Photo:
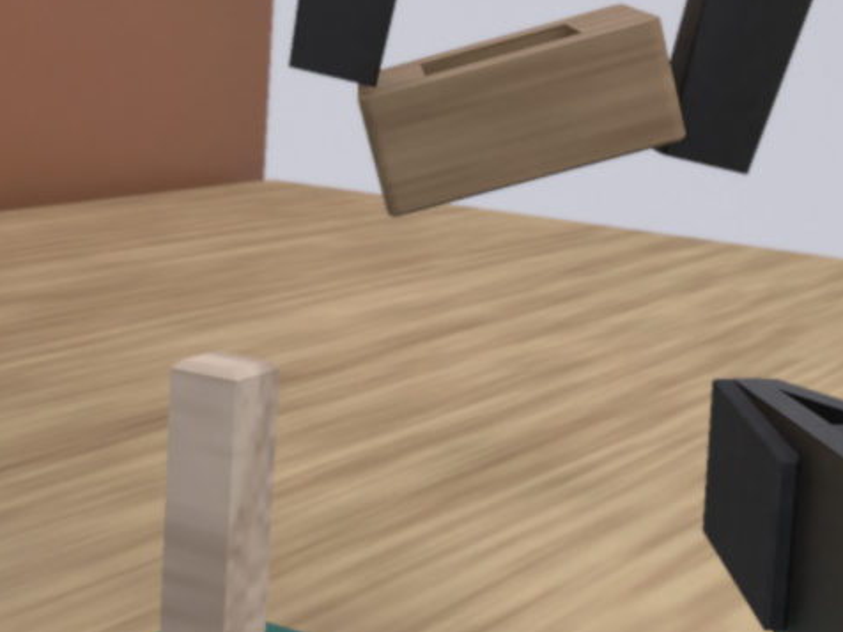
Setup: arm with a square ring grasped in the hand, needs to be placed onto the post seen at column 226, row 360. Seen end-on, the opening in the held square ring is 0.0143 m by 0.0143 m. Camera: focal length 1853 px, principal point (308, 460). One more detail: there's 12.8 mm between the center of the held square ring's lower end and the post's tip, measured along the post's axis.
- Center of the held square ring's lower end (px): (524, 160)
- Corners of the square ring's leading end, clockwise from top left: (384, 178), (643, 108), (688, 139), (388, 219)
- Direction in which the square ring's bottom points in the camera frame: [0.27, 0.93, 0.27]
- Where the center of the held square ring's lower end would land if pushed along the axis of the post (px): (512, 294)

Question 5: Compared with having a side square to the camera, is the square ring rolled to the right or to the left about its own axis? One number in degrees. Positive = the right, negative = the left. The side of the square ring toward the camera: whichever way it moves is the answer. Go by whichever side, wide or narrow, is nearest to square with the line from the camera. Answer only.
3

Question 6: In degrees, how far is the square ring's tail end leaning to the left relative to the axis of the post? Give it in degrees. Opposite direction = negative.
19

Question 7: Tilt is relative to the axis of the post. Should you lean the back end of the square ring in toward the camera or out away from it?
away

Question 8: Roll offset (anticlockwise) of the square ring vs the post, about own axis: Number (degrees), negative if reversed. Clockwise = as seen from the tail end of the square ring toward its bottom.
30

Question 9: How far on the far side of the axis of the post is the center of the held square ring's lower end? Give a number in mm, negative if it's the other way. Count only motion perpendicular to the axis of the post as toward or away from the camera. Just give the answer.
37.8

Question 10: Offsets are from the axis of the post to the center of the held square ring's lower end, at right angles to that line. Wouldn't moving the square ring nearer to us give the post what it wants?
Yes
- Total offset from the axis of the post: 44.7 mm
